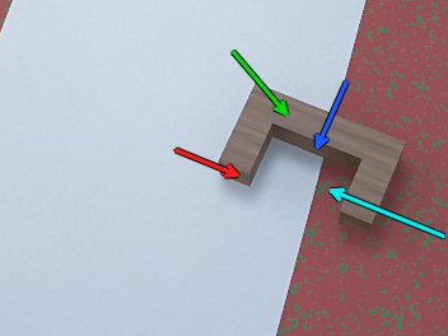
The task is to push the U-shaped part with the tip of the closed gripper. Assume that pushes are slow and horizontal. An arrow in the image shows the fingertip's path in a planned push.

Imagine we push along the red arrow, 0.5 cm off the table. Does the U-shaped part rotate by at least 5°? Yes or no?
Yes
